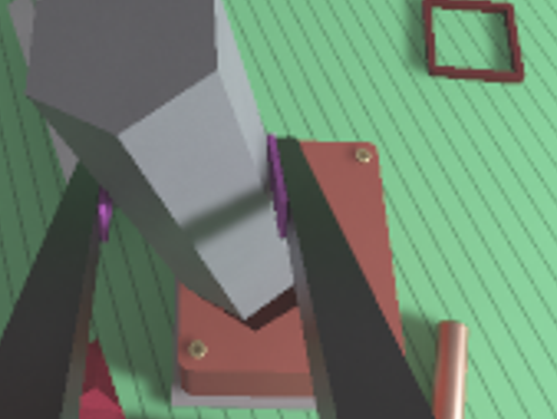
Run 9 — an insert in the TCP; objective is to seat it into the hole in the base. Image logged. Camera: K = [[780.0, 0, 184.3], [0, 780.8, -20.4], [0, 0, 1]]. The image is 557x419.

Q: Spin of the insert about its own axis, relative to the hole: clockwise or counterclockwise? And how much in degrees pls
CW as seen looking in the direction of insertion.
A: Counterclockwise, 2.2 degrees

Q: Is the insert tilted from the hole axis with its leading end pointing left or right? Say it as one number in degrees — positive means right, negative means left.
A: 11.6

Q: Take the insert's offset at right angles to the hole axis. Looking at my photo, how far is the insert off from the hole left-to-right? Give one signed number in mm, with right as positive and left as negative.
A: -4.4 mm

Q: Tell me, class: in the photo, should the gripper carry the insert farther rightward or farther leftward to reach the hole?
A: It should carry it farther rightward.

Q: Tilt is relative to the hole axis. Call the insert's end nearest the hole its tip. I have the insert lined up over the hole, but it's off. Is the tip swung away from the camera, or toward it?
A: Away from the camera.

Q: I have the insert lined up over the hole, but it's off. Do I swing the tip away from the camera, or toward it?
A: Toward the camera.

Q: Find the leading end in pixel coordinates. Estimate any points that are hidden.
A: (240, 251)

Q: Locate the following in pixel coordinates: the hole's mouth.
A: (253, 263)

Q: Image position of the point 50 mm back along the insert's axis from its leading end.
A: (207, 191)

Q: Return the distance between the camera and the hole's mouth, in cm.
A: 26.1 cm

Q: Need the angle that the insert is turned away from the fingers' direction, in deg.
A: 59.1 degrees

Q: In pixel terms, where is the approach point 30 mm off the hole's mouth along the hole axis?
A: (258, 230)

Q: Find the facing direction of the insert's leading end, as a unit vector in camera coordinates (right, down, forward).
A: [0.22, 0.58, 0.79]

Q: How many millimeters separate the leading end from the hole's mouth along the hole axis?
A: Can't tell exactly from this far: roughly 0 to 26 mm. A closer look would settle it.

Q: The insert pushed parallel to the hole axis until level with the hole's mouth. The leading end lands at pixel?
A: (238, 262)
